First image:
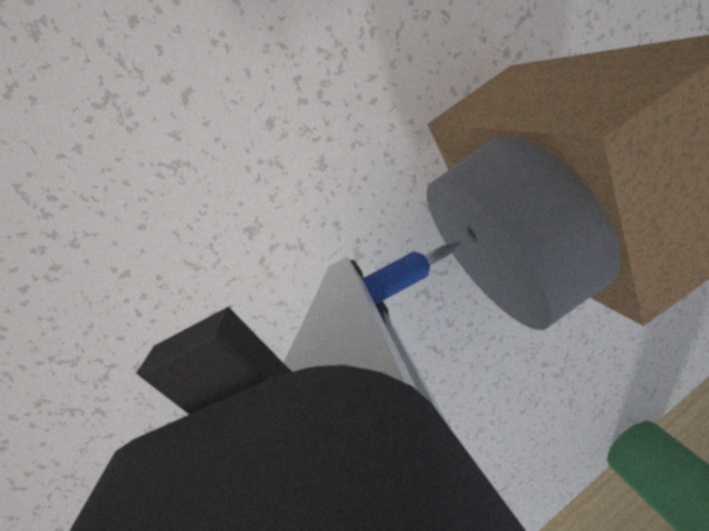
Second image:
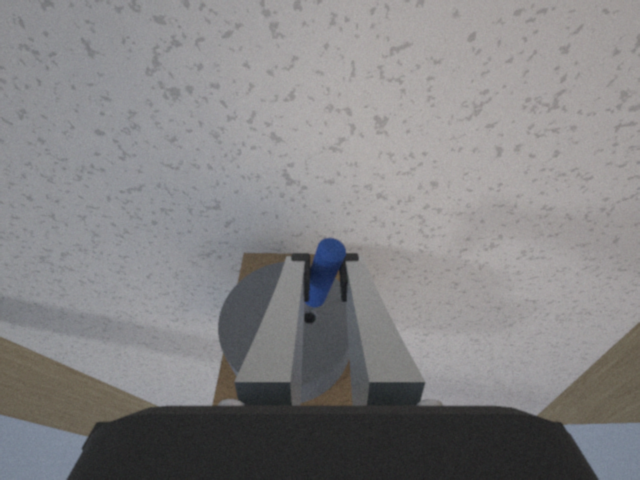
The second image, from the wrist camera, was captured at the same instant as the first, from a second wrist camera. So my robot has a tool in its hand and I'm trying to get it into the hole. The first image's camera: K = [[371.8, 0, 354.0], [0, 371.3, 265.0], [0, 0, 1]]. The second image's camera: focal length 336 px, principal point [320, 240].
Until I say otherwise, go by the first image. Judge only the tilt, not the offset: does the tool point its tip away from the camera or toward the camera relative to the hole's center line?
Away
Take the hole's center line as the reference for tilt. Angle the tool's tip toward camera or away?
toward
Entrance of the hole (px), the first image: [470, 233]
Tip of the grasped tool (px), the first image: [460, 242]
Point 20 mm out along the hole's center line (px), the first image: [423, 266]
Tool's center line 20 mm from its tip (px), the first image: [412, 268]
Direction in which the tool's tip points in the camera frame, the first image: [0.88, -0.46, 0.15]
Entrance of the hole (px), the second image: [309, 316]
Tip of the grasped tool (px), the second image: [307, 312]
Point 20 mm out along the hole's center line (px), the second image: [308, 295]
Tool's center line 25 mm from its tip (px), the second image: [317, 287]
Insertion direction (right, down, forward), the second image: [0.00, 0.64, 0.77]
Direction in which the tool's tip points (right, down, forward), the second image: [-0.18, 0.58, 0.79]
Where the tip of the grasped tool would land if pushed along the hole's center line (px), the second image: [308, 316]
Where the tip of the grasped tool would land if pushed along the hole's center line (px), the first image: [471, 235]
